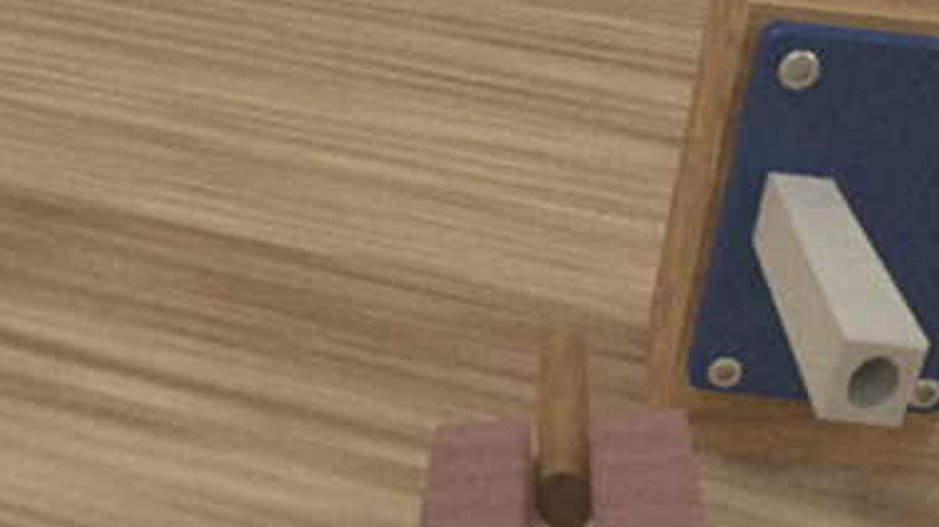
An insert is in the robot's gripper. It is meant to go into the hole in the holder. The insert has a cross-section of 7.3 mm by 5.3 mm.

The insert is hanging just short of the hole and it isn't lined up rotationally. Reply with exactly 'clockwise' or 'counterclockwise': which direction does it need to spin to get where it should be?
clockwise

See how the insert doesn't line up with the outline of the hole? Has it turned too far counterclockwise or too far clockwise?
counterclockwise

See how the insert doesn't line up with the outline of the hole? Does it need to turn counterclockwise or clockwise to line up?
clockwise

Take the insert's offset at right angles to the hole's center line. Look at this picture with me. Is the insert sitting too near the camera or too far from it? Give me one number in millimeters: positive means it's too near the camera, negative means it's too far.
+15 mm

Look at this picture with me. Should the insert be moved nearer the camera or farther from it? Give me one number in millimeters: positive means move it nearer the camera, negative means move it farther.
-15 mm

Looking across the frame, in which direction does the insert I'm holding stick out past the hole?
To the left.
